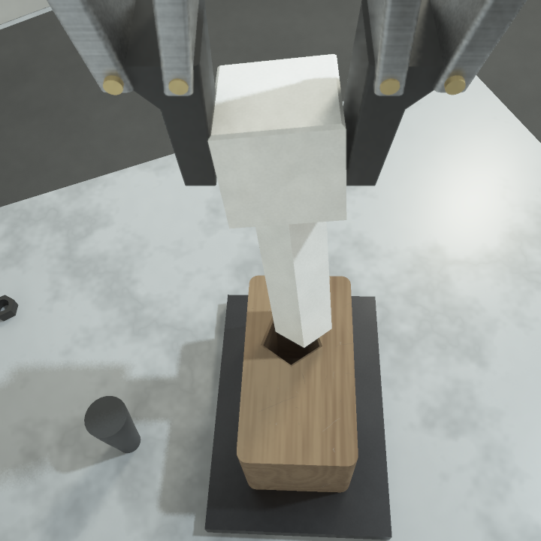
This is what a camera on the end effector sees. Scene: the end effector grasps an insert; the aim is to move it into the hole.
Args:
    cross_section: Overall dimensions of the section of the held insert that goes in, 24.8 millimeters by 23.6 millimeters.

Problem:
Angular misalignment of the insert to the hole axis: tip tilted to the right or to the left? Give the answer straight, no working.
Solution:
Right
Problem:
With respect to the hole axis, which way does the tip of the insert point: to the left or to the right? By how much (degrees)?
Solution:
Right, 4°
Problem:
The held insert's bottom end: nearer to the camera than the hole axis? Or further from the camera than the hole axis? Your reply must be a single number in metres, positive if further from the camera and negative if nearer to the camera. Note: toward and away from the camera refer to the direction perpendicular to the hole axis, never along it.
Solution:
+0.004
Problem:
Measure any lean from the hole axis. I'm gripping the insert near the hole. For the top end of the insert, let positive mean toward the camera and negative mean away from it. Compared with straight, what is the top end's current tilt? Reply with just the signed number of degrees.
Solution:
-6
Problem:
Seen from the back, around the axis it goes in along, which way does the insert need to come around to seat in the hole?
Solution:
Clockwise
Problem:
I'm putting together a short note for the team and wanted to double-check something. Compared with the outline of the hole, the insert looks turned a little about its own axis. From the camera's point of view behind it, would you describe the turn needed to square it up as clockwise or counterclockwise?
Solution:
Clockwise
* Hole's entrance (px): [291, 336]
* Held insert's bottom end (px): [303, 323]
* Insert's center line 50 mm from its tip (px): [294, 249]
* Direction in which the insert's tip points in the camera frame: [0.12, 0.63, 0.77]
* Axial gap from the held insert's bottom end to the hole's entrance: 0.006 m
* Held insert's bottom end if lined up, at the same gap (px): [291, 330]
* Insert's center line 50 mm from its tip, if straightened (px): [303, 260]
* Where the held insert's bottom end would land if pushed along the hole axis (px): [303, 329]
